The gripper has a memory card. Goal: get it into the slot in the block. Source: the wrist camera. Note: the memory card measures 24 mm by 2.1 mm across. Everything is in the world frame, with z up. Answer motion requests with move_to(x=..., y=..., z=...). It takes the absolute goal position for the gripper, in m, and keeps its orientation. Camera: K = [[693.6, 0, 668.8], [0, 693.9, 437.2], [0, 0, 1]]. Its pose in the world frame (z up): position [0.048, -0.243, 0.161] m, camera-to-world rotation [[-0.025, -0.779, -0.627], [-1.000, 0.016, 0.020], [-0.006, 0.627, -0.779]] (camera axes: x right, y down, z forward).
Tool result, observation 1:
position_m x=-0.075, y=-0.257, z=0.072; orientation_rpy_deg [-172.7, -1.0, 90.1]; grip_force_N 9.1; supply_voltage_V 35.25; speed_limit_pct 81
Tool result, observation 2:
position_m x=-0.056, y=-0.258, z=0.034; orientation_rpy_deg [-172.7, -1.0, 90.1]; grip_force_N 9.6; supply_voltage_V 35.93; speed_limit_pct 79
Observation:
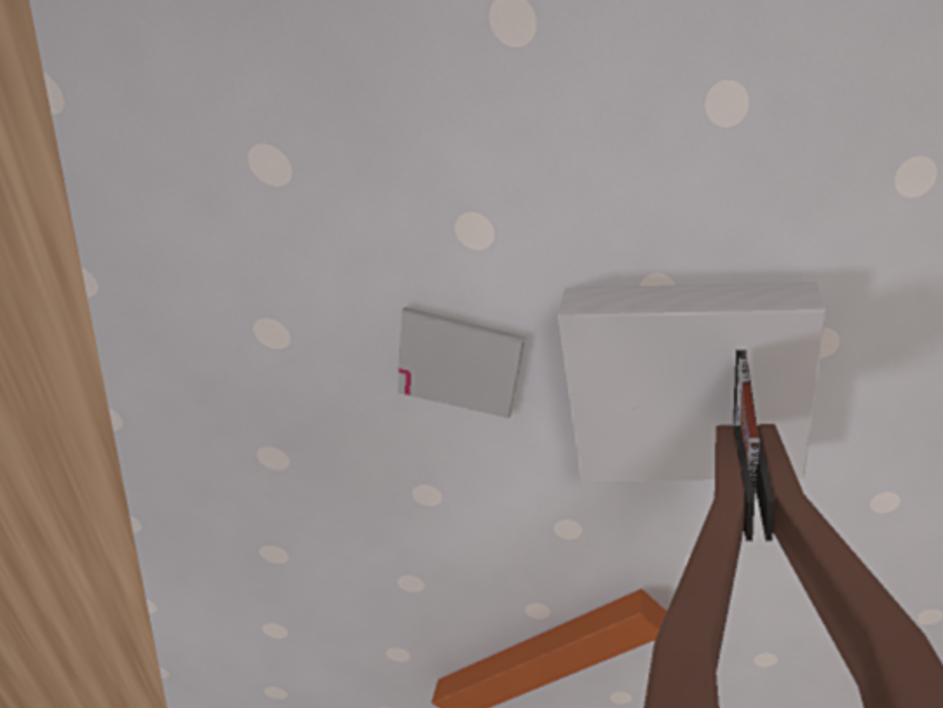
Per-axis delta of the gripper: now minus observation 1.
x=0.019, y=-0.001, z=-0.038

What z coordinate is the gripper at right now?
0.034 m

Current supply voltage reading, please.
35.93 V

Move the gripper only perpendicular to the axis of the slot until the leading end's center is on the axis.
move_to(x=-0.056, y=-0.258, z=0.034)
